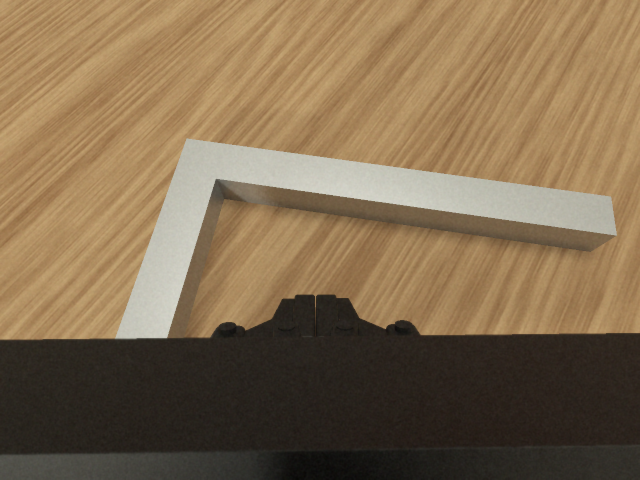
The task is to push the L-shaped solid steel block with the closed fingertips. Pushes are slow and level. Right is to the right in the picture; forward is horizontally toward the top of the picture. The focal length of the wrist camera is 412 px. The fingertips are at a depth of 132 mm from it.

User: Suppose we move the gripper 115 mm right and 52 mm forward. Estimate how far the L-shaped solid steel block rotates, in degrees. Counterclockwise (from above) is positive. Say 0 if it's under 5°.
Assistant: 12

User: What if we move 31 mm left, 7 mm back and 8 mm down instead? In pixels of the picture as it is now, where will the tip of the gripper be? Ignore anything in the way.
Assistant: [220, 352]

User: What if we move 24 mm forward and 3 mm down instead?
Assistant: [316, 260]

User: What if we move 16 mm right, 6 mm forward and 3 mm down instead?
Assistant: [362, 310]

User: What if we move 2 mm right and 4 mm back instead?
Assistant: [321, 339]

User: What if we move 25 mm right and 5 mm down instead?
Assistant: [391, 329]
